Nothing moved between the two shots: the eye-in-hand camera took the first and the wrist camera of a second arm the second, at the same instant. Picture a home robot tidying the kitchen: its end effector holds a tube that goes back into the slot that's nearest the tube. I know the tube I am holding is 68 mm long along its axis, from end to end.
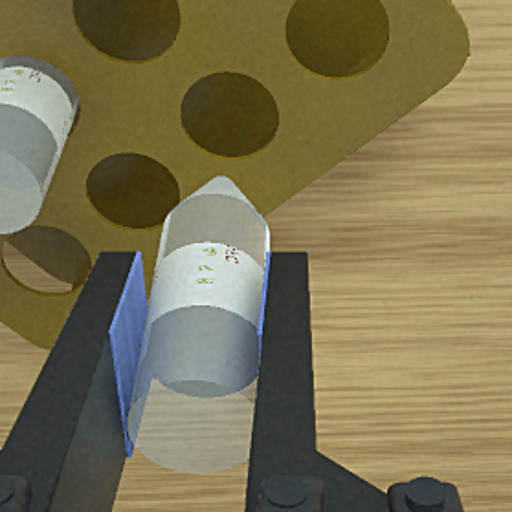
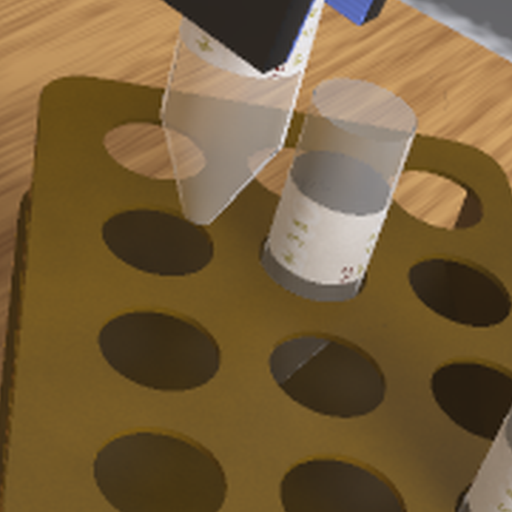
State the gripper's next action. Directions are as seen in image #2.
It's lined up and straight, so slide it straight in.
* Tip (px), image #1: (221, 186)
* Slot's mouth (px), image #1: (229, 117)
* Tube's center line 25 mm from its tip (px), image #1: (213, 259)
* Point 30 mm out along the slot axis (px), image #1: (221, 187)
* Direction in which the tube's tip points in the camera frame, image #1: [-0.03, -0.64, 0.77]
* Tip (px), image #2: (198, 215)
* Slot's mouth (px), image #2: (159, 346)
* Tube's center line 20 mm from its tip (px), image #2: (224, 116)
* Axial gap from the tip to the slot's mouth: 30.2 mm
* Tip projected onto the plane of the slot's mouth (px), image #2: (160, 347)
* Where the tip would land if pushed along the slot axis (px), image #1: (229, 116)
